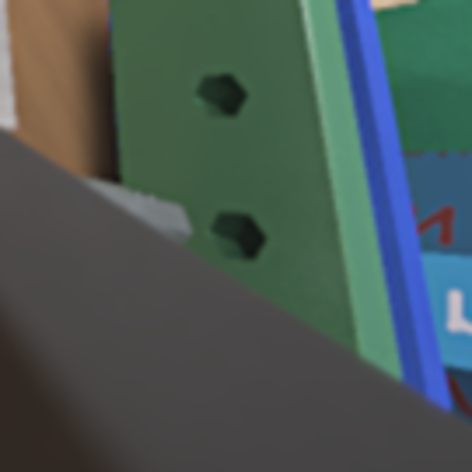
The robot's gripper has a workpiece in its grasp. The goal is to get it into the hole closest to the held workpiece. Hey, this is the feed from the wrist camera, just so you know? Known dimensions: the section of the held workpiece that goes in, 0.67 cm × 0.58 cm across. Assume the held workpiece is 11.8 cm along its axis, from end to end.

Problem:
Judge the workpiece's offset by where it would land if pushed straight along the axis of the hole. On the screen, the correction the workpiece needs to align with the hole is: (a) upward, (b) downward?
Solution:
(a) upward
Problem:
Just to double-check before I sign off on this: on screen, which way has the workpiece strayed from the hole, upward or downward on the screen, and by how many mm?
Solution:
Downward, 1 mm
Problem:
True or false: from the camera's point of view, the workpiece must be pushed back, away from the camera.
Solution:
False
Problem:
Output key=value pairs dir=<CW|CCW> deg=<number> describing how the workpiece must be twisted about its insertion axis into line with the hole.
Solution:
dir=CCW deg=13
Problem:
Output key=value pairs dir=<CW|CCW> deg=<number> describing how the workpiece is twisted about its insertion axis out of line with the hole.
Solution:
dir=CW deg=13
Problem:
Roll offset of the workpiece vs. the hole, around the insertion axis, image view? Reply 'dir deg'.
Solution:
cw 13
